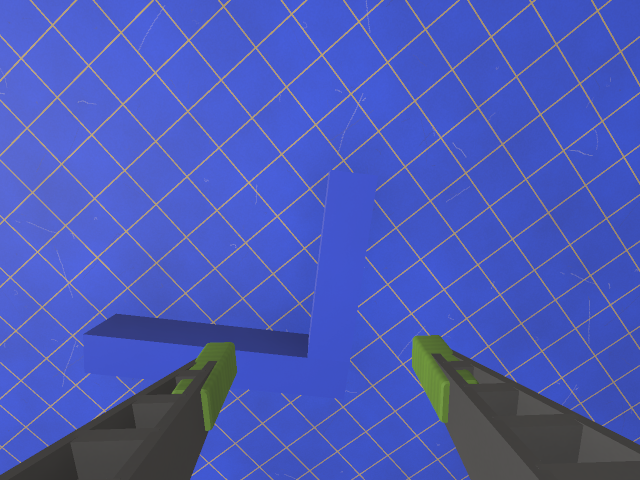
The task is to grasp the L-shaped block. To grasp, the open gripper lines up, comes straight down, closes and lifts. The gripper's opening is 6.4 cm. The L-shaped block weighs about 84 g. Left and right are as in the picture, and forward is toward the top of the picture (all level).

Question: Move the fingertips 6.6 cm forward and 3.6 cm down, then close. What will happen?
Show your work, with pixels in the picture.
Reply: Open fingertips: (250, 175) and (393, 170)
Their height above the table: 1.4 cm
Way in: clear.
The fingers overlap it by 0.8 cm from their tips.
Width at the pads: 2.0 cm
Once gripped, the pads press on it head-on.
Weight: about 84 g
Center of mass: (269, 319), 8.0 cm horizontally from the middle of where it's gripped
The pads can hold that.
Answer: It's held firmly, and lifts cleanly.
